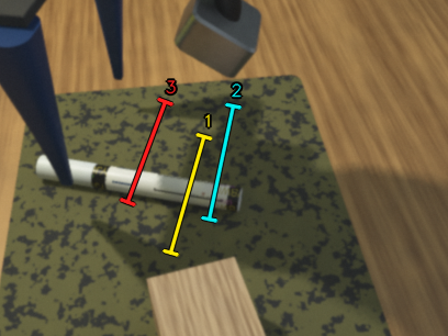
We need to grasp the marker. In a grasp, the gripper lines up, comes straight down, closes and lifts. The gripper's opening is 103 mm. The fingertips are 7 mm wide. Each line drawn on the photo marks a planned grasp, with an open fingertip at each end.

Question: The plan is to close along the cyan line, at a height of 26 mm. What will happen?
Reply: The fingers miss it, and close on air.
